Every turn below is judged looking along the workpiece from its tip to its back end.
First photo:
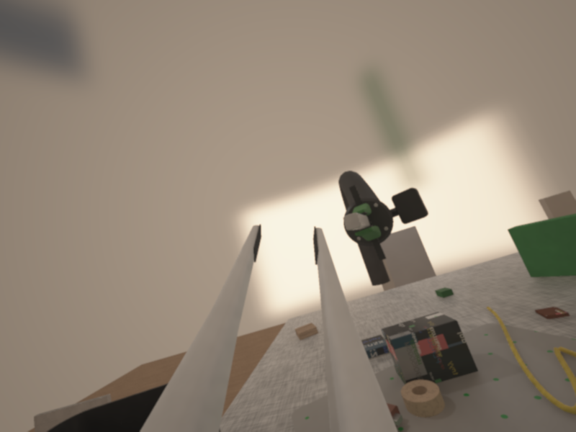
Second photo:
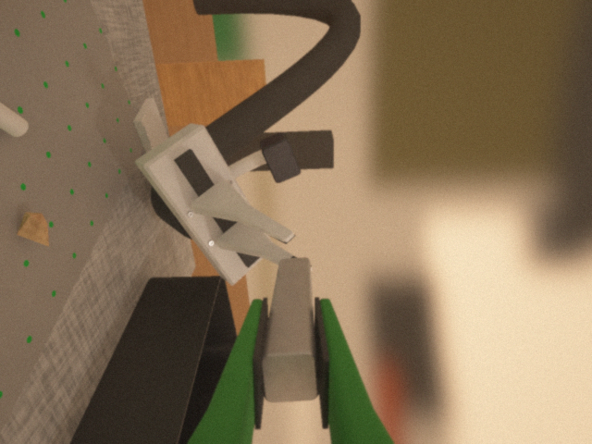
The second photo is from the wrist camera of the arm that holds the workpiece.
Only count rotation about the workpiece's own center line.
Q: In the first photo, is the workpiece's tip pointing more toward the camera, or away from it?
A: Toward
